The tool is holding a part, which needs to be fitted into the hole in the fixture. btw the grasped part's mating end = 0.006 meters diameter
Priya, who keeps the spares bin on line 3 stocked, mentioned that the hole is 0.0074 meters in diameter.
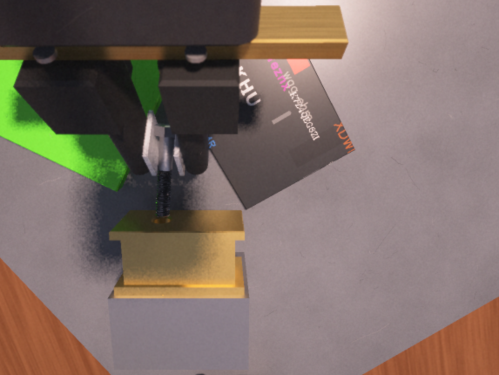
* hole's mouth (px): (162, 219)
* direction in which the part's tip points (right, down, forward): [-0.10, 0.97, 0.21]
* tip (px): (162, 215)
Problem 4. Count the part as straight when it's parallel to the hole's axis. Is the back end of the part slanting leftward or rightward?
It slants rightward.
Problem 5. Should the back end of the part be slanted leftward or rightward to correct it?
It should be slanted leftward.
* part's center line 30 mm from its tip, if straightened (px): (158, 144)
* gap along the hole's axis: 2 mm
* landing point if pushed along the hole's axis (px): (162, 218)
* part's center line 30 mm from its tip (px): (166, 144)
